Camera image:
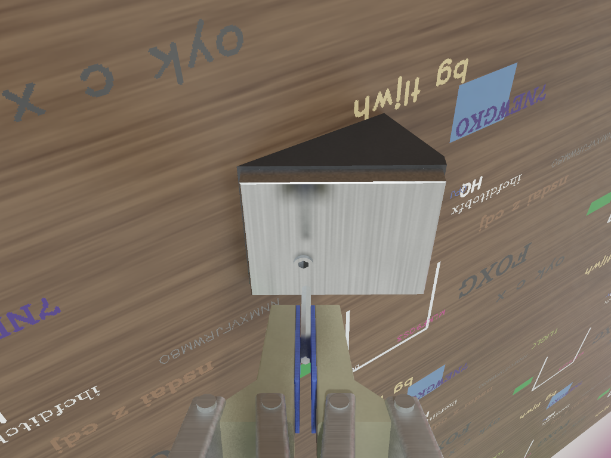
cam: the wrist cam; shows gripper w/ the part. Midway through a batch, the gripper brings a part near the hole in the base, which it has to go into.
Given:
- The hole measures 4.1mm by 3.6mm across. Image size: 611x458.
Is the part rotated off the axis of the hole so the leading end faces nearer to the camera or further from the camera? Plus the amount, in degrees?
12 degrees further

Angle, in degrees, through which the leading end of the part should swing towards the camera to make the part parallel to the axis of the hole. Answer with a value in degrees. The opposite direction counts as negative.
12

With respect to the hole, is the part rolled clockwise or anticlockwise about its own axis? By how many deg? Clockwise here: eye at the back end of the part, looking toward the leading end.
Hard to tell from this view: somewhere between 14 degrees clockwise and 20 degrees anticlockwise. I'd look again from closer, or from another side.

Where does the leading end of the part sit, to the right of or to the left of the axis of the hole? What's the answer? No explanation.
Right
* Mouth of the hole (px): (303, 264)
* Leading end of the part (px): (306, 289)
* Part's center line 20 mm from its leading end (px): (305, 327)
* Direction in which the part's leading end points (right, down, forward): [0.01, -0.52, 0.86]
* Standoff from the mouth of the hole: 11.5 mm
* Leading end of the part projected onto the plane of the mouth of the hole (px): (306, 264)
